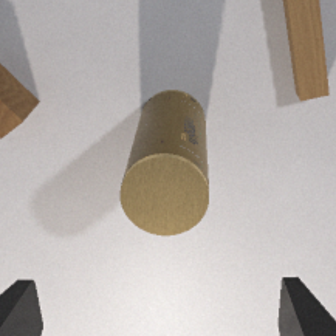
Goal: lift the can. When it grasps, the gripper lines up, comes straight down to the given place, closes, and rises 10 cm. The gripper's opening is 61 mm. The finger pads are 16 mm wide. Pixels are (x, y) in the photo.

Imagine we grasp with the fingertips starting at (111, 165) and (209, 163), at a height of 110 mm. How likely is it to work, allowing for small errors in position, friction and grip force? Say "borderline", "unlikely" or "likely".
borderline
